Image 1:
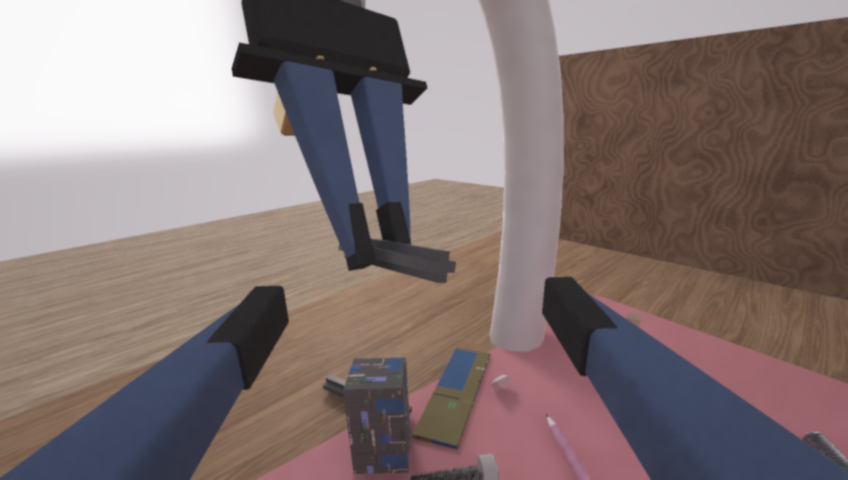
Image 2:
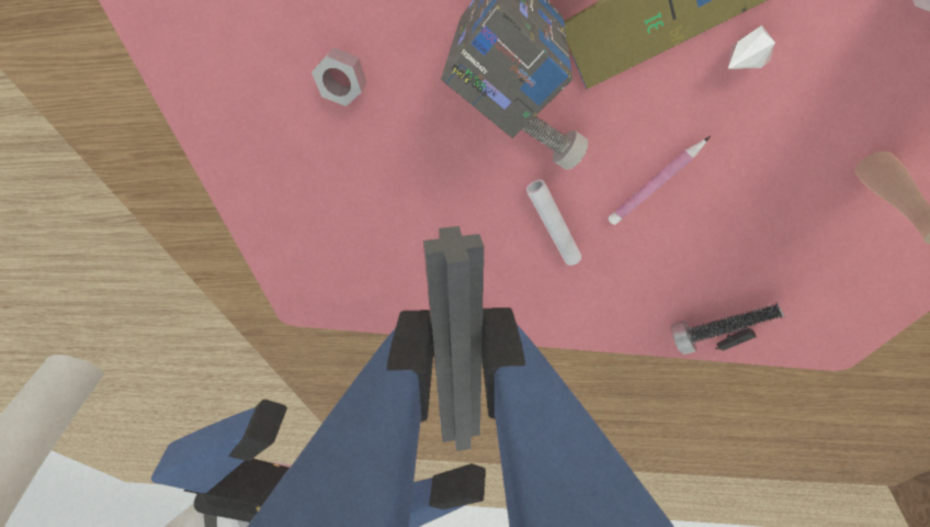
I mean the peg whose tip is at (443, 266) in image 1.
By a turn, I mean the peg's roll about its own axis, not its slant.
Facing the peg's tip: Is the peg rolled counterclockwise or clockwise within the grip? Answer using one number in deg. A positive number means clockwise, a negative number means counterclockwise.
9

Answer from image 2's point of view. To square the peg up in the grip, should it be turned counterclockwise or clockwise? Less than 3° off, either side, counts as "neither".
clockwise
